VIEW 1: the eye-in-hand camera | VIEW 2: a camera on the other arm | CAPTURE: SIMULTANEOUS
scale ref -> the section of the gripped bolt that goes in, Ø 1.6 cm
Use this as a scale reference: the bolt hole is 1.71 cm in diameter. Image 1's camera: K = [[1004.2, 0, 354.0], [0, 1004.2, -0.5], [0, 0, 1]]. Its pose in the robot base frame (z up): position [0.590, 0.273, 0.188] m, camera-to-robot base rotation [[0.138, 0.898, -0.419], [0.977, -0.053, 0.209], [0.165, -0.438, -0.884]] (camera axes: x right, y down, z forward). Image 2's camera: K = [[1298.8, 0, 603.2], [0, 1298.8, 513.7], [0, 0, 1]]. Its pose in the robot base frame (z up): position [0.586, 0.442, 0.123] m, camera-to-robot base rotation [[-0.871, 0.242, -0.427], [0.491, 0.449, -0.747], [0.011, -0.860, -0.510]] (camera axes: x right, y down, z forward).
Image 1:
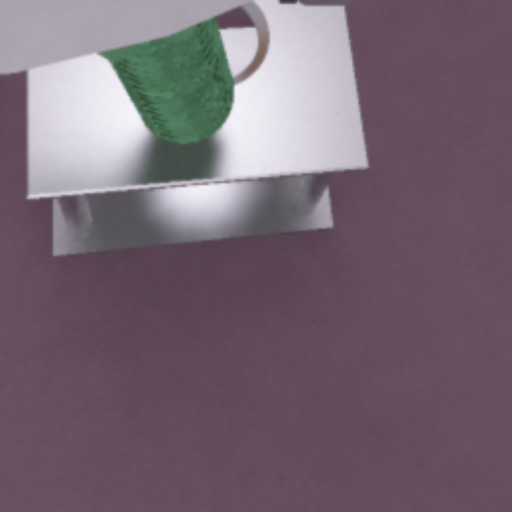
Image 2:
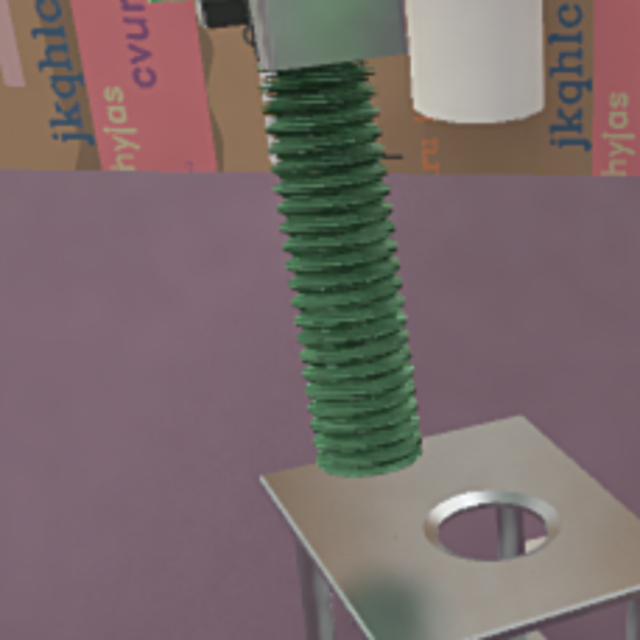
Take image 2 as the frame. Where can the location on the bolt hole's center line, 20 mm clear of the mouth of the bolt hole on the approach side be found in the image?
(488, 407)
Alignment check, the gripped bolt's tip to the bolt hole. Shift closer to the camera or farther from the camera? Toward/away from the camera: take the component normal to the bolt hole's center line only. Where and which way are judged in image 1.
Farther
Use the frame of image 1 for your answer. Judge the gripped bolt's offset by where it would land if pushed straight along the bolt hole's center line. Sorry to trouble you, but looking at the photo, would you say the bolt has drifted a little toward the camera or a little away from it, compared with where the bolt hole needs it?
toward
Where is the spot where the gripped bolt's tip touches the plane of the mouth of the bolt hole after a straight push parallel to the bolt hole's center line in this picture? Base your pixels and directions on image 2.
(377, 534)
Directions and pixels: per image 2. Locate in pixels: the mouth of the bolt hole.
(492, 524)
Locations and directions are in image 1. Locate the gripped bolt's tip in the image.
(187, 98)
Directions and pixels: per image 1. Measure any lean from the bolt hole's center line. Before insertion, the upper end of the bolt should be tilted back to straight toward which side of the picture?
Right
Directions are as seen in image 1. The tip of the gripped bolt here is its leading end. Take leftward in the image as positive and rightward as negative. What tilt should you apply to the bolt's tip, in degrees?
8.7°
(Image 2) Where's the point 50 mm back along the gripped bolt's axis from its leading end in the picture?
(320, 103)
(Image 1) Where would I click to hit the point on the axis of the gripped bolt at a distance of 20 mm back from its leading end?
(168, 51)
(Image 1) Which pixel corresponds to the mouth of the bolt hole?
(211, 35)
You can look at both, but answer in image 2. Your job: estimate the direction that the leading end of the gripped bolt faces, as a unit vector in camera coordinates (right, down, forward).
[0.06, 0.92, 0.39]
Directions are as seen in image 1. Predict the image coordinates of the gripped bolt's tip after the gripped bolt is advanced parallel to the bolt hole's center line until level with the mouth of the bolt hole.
(186, 124)
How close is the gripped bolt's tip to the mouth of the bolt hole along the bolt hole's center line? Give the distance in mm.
12.8 mm
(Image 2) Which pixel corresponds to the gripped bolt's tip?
(370, 459)
